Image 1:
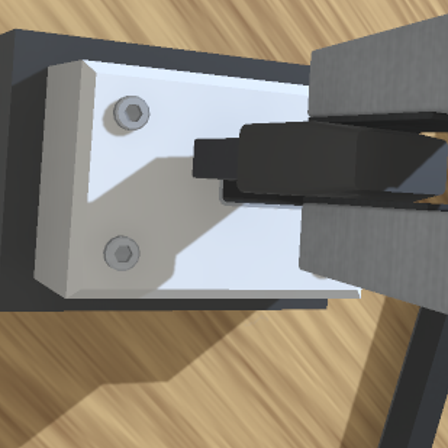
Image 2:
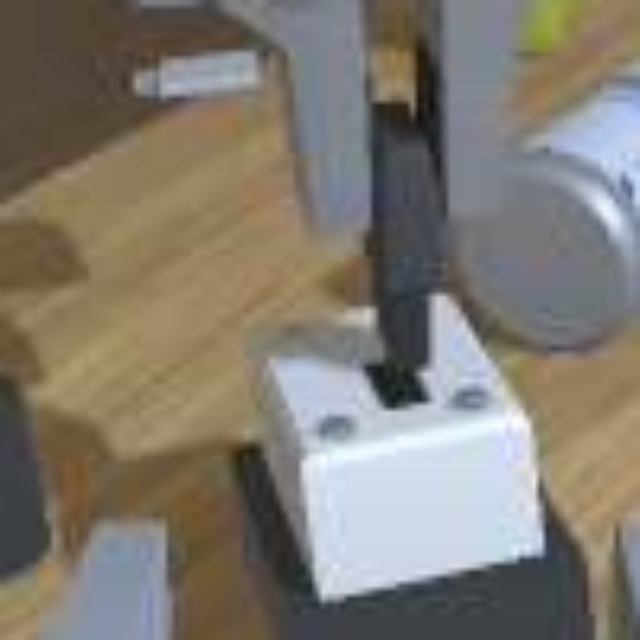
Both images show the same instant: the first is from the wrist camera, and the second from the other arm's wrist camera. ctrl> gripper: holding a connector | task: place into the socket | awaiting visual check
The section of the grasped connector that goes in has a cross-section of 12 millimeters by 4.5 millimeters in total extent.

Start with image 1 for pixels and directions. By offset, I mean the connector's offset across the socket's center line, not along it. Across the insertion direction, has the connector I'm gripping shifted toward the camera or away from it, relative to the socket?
It has shifted toward the camera.
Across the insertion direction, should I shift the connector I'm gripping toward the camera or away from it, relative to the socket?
I should shift it away from the camera.
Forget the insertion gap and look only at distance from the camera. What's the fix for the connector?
Move it away from the camera.
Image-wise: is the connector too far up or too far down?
Too far up
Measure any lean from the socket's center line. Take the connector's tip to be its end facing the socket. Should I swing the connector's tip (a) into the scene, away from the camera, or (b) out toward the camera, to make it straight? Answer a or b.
a
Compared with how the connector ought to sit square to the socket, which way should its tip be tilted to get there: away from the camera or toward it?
Away from the camera
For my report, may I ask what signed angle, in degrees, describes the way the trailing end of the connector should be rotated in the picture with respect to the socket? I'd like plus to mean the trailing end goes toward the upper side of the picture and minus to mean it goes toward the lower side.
-3°
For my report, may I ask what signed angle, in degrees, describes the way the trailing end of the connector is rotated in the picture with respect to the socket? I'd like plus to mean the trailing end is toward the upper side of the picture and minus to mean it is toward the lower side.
+3°
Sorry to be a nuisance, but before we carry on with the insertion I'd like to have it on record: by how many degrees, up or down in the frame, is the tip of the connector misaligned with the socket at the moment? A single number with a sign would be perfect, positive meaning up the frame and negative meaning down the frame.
-3°
